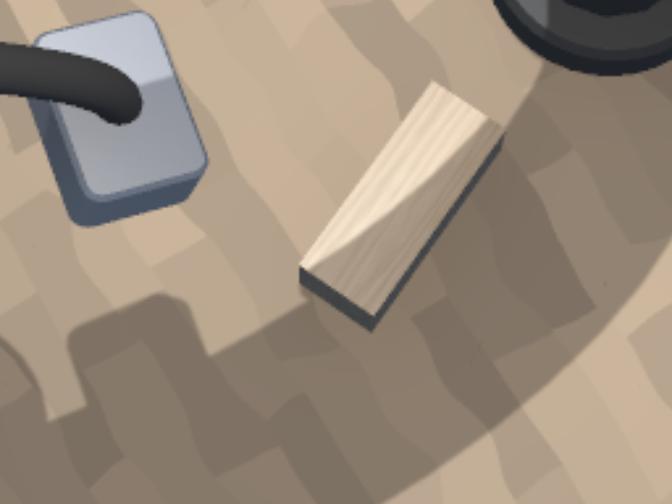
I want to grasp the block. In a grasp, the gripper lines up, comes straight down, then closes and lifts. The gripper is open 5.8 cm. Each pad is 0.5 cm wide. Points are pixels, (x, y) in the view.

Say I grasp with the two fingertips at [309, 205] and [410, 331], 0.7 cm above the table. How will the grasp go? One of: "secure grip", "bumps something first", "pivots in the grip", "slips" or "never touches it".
secure grip
